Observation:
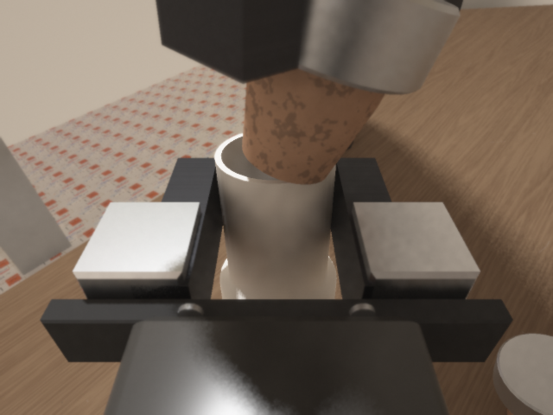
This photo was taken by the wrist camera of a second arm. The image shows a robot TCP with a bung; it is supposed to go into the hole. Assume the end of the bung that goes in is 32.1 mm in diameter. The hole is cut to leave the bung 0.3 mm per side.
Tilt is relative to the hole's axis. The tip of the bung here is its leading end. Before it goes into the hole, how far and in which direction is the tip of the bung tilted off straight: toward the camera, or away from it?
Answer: 2° away from the camera
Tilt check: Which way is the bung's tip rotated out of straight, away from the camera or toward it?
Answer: The tip is rotated 2° away from the camera.
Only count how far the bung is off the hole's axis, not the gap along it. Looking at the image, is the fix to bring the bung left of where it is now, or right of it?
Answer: The fix is to bring it left.
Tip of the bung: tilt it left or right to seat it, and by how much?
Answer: Right by 18°
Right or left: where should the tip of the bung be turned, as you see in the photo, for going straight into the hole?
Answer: right
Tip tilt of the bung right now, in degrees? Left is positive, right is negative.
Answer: +18°
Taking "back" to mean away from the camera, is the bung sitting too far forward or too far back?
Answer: too far forward
